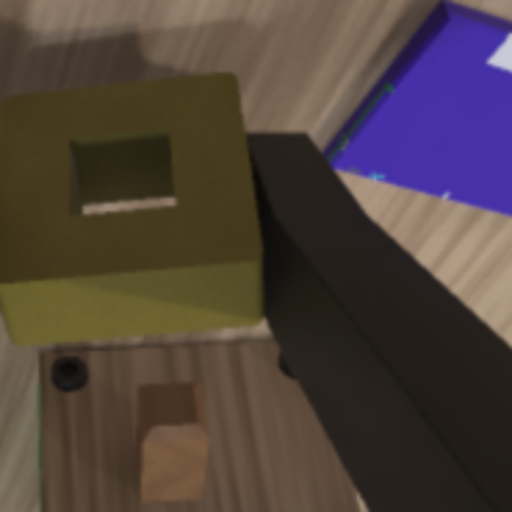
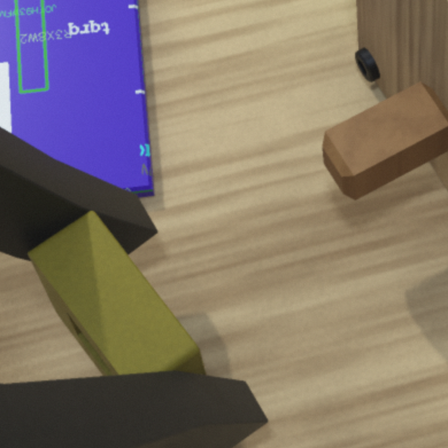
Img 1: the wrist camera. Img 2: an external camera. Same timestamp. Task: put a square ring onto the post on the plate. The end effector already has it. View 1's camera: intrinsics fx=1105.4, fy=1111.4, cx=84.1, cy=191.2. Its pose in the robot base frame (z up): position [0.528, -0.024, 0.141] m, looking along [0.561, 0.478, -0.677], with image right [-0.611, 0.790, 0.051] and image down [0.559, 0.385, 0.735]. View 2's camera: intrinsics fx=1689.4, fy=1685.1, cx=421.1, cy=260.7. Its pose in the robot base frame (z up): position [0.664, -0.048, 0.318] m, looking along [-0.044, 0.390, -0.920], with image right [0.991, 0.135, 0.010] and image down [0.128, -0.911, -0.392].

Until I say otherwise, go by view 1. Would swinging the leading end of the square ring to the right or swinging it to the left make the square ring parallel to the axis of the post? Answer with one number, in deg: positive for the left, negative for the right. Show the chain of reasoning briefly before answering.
Leading end at (131, 237)
10 mm back along its center line: (122, 186)
If it were straight, that would be at (133, 184)
The difference has a component of 10.1 px to the left
At about 8.16 px/mm, that's 10.1 / 8.16 = 1.2 mm
Its tail end leans asin(1.2 / 10) = 7° that way, so its leading end points to the right
Final answer: 7
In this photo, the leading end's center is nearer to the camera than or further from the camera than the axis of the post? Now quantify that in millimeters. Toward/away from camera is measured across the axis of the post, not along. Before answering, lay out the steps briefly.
View 1: leading end at (131, 237), post at (173, 405)
View 2: leading end at (155, 308), post at (332, 170)
Let g be the gap along the axis, d the offset away from view 1's camera, and s the offset to the right in view 1
s ≈ -7.0 mm
In view 1 it looks 20.6 mm out along the axis: 0.53 g + 0.85 d + 0.03 s = 20.6
In view 2 it looks 37.9 mm out along the axis: 0.98 g + 0.18 d + 0.05 s = 37.9
Solving: g = 39.0 mm, d = 0.2 mm
Final answer: further, 0.2 mm
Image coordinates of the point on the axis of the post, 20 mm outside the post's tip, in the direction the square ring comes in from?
(179, 329)
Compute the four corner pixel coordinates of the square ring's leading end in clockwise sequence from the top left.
(18, 162), (240, 139), (266, 326), (9, 348)
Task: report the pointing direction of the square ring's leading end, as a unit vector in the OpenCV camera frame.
[0.14, 0.66, 0.74]
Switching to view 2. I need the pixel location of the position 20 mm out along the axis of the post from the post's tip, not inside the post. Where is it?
(232, 222)
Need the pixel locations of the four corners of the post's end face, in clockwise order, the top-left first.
(321, 146), (341, 176), (342, 193), (323, 163)
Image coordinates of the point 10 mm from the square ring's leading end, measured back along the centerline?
(106, 342)
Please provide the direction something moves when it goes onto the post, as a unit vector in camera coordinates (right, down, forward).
[0.86, -0.47, 0.21]
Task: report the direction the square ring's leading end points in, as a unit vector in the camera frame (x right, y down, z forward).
[0.79, -0.56, 0.25]
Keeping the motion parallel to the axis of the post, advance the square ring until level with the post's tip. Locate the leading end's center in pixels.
(352, 203)
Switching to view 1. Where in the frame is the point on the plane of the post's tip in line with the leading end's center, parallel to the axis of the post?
(128, 400)
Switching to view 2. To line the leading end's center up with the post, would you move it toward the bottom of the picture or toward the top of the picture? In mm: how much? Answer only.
up, 6.8 mm
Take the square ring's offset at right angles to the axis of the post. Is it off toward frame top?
No
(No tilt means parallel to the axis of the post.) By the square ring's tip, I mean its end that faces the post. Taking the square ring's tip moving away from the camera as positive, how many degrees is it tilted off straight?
3°
